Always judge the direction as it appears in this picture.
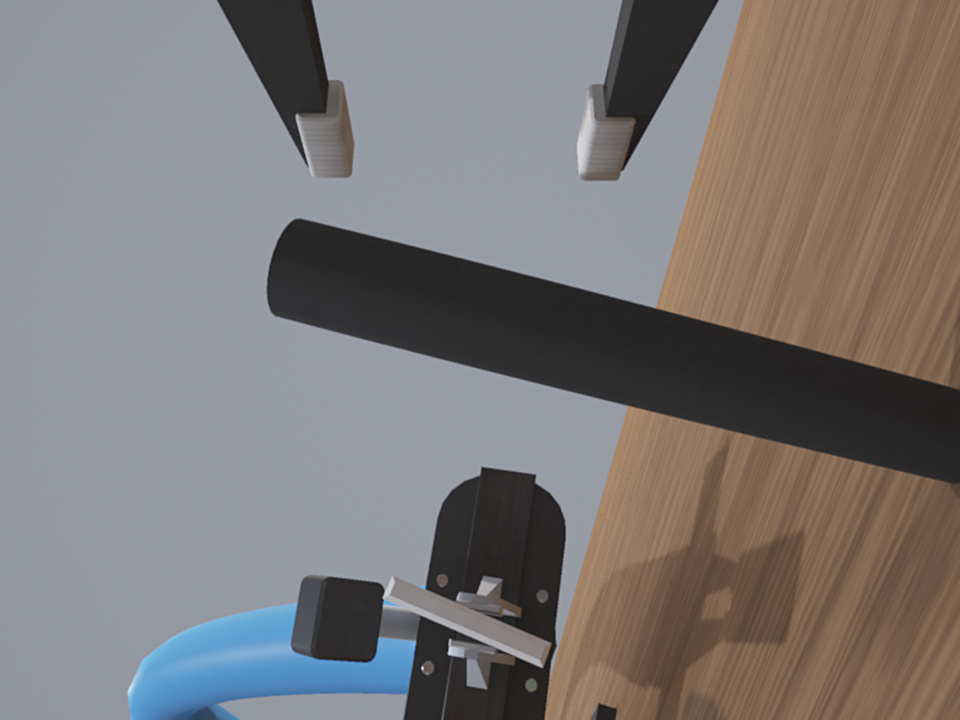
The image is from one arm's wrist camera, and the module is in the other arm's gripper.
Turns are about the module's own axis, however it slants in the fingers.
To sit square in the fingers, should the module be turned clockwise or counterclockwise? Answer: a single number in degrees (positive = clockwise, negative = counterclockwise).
-13
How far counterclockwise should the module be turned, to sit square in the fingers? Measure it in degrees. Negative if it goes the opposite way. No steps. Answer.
13
